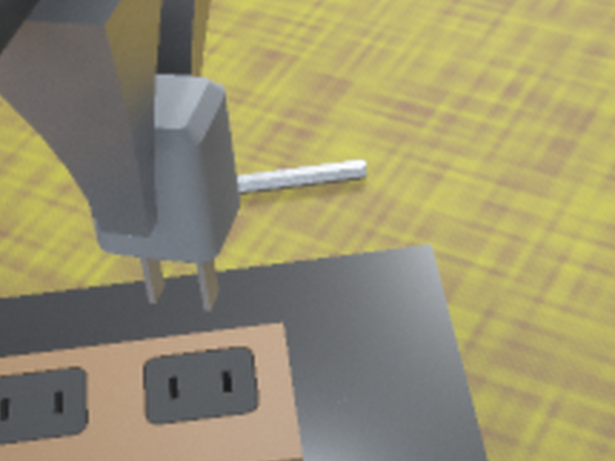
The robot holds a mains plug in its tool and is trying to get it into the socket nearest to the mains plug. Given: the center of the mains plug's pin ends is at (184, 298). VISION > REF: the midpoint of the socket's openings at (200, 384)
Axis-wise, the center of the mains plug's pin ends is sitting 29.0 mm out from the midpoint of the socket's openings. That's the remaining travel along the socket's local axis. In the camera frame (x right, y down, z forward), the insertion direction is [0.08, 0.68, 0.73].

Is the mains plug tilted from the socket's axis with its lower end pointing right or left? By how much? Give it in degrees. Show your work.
Lower end at (184, 298)
30 mm back along its center line: (164, 192)
If it were straight, that would be at (166, 196)
The difference has a component of 1.4 px left
At about 4.89 px/mm, that's 1.4 / 4.89 = 0.3 mm
Its back end leans asin(0.3 / 30) = 1° that way, so its lower end points right
Answer: right, 1°

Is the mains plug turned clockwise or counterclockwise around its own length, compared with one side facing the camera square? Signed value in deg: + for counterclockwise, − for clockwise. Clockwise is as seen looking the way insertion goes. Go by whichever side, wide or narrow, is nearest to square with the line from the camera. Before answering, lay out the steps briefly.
Across its lower end, its midline runs from (154, 295) to (215, 302)
Square to the camera, that would run from (152, 304) to (216, 292)
So it's rolled about 25° clockwise
Answer: -25

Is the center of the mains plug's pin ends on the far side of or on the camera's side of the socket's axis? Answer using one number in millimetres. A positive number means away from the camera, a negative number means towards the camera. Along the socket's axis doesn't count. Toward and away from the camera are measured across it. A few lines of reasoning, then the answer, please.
Lower end at (184, 298), socket at (200, 384)
Gap along the axis ≈ 29.0 mm
Pushed straight in, it lands at (199, 384)
Its miss has a component of 0.4 px away from the camera
Scale that way ≈ 3.18 px/mm
Offset = 0.4 / 3.18 = 0.1 mm
Answer: 0.1

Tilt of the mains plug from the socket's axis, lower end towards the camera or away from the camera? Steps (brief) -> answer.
If it were straight, the mains plug would be seen about 45° from end-on
It's seen about 48° from end-on
Its back end leans 48 - 45 = 3° away from the camera, so its lower end points towards the camera
Answer: towards

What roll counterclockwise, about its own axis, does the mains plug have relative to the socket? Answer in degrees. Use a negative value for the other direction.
-21

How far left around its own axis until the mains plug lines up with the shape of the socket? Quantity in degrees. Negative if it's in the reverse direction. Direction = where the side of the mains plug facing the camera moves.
-21

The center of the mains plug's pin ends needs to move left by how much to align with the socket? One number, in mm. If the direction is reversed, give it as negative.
-0.1
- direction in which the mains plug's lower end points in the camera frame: [0.10, 0.71, 0.70]
